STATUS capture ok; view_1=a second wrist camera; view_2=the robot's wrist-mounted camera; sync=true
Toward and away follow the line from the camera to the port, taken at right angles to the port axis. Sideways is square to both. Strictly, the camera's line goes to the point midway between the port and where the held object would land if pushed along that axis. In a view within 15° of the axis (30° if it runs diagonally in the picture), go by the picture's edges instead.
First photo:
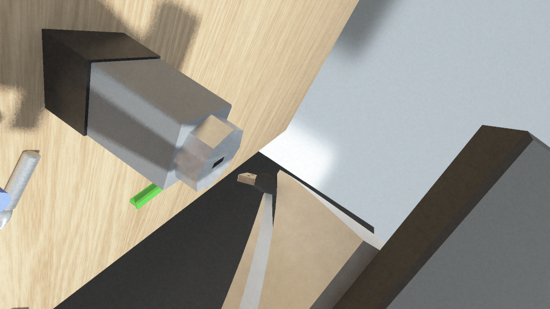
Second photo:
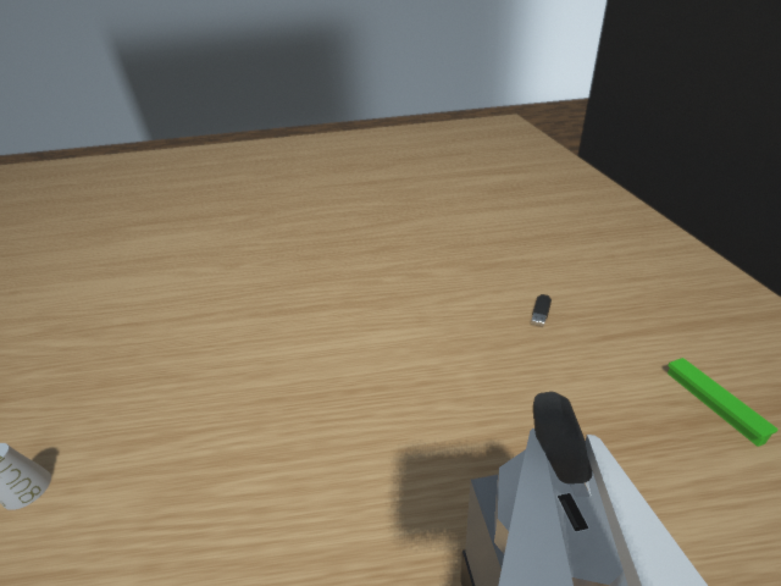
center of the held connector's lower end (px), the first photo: (242, 176)
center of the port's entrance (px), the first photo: (218, 162)
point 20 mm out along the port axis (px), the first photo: (243, 179)
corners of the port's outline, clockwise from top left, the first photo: (214, 163), (224, 155), (222, 161), (211, 169)
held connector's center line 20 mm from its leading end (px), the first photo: (270, 184)
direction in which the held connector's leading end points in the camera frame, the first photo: [-0.92, -0.20, 0.32]
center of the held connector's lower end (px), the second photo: (580, 477)
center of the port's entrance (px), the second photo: (572, 511)
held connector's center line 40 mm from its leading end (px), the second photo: (550, 413)
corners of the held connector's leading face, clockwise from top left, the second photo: (570, 460), (584, 459), (591, 496), (575, 497)
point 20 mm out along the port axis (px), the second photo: (583, 479)
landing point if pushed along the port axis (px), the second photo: (570, 507)
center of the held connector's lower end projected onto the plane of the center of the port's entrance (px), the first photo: (219, 161)
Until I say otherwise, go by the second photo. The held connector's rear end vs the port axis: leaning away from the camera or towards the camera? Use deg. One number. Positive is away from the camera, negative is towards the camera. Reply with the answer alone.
-17
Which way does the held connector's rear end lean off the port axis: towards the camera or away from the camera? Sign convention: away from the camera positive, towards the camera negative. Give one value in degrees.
-17
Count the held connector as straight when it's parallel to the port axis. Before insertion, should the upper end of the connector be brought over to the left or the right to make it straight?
right
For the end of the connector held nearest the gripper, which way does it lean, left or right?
left
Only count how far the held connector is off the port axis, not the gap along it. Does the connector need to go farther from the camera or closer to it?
Closer to the camera, by 1 mm.
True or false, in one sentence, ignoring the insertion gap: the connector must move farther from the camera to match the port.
False, it must not move farther from the camera.
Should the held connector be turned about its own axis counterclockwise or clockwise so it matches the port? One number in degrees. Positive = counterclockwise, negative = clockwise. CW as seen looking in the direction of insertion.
20
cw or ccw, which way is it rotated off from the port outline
cw
